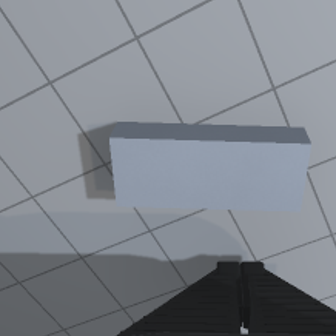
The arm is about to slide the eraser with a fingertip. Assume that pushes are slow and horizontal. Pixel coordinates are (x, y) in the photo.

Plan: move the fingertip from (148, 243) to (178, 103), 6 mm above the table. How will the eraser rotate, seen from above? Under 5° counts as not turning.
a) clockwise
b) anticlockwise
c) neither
a
